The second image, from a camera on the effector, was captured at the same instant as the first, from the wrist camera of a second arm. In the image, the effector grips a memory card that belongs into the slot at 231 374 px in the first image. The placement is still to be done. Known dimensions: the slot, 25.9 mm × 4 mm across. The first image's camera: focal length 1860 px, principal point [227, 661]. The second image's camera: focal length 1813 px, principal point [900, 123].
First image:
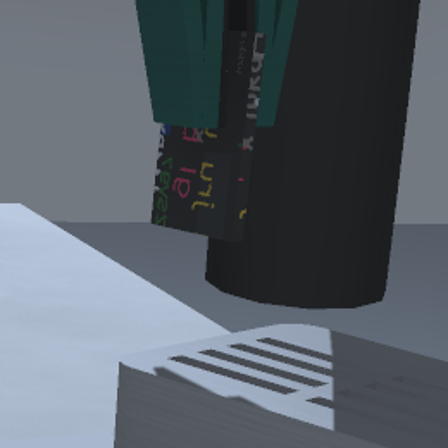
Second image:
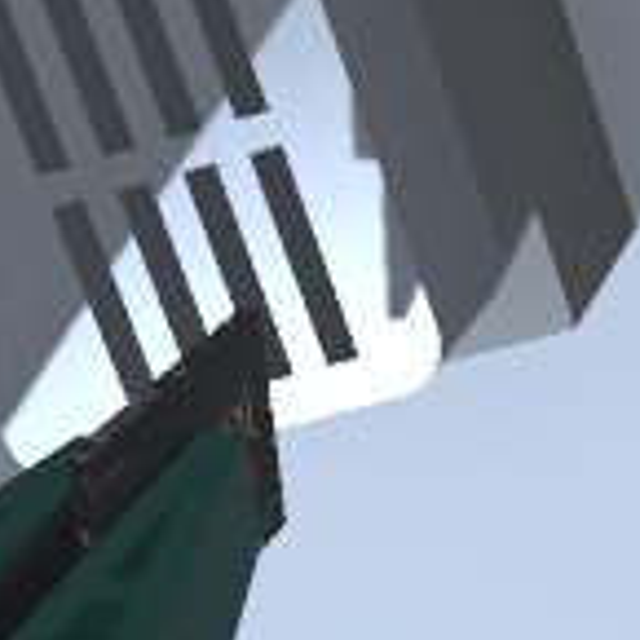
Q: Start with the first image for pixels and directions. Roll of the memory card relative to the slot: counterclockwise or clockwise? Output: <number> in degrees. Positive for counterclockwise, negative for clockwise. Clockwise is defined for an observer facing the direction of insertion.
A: -16
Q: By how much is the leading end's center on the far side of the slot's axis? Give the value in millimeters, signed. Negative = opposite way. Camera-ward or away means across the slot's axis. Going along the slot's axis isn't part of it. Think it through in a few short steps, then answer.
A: The first image: leading end at [195, 233], slot at [231, 374]
The second image: leading end at [264, 416], slot at [304, 257]
Let g be the gap along the axis, d the offset away from the first image's camera, and s the offset to the right in the first image
s ≈ -8.1 mm
In the first image it looks 22.5 mm out along the axis: 0.97 g + 0.25 d = 22.5
In the second image it looks 13.5 mm out along the axis: 0.43 g + 0.87 d + 0.24 s = 13.5
Solving: g = 21.3 mm, d = 7.2 mm
Answer: 7.2
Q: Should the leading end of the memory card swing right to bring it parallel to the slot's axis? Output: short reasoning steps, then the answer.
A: Leading end at [195, 233]
10 mm back along its center line: [201, 170]
If it were straight, that would be at [200, 171]
The difference has a component of 1.7 px right
At about 6.12 px/mm, that's 1.7 / 6.12 = 0.3 mm
Its back end leans asin(0.3 / 10) = 2° that way, so its leading end points left
Answer: Yes
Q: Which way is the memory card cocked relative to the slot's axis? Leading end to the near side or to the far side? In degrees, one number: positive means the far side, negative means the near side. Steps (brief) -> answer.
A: Leading end at [195, 233]
10 mm back along its center line: [201, 170]
If it were straight, that would be at [200, 171]
The difference has a component of 1.1 px to the far side
At about 0.97 px/mm, that's 1.1 / 0.97 = 1.1 mm
Its back end leans asin(1.1 / 10) = 6° that way, so its leading end points to the near side
Answer: -6
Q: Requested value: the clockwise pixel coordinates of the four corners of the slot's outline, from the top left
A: [166, 358], [181, 355], [300, 390], [285, 394]
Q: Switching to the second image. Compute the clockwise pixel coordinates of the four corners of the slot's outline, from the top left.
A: [248, 153], [281, 144], [360, 358], [327, 366]
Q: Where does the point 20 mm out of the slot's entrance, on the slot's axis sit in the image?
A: [236, 314]
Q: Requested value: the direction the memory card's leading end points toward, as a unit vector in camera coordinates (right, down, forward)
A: [0.12, -0.29, 0.95]
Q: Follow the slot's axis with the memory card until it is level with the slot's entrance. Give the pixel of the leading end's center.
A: [334, 345]
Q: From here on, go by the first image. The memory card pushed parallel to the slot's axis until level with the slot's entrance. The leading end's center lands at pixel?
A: [185, 359]
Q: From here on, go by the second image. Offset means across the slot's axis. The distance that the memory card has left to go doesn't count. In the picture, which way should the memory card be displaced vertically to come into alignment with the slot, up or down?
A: Up
